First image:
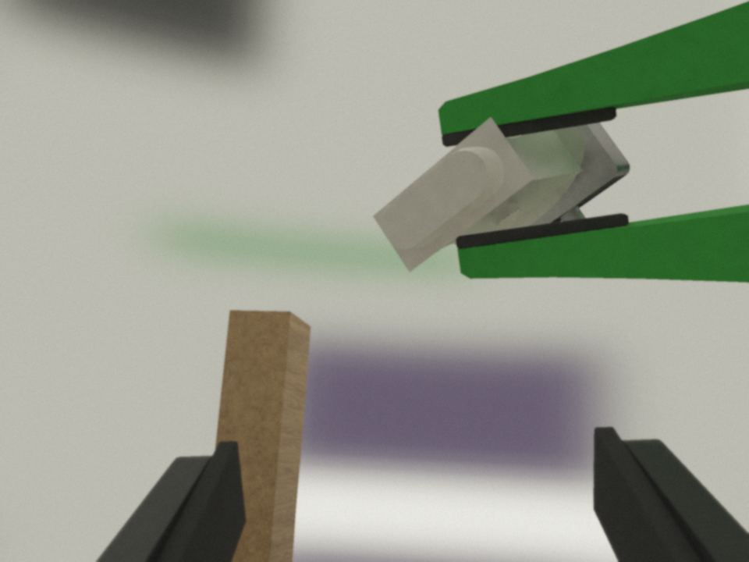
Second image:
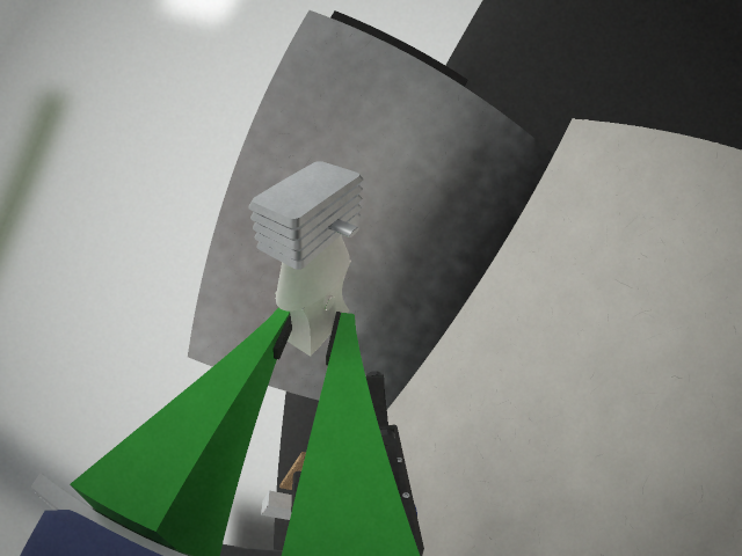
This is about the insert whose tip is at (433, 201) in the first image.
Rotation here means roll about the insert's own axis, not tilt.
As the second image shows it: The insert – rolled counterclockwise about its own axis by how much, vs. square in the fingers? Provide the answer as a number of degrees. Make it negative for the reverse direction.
-28

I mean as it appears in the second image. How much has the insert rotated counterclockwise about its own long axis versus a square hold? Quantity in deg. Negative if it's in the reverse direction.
-28

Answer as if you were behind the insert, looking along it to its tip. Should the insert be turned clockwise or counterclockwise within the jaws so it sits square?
counterclockwise
